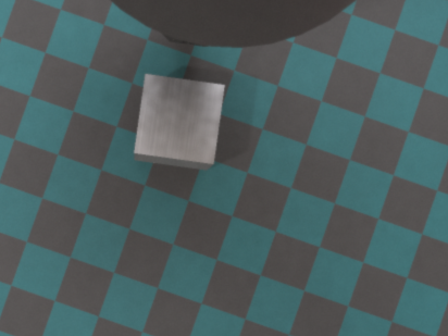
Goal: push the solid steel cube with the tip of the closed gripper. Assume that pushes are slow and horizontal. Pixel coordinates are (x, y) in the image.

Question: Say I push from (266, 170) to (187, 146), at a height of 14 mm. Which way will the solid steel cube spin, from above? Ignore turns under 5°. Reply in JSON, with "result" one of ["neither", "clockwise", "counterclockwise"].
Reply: {"result": "clockwise"}
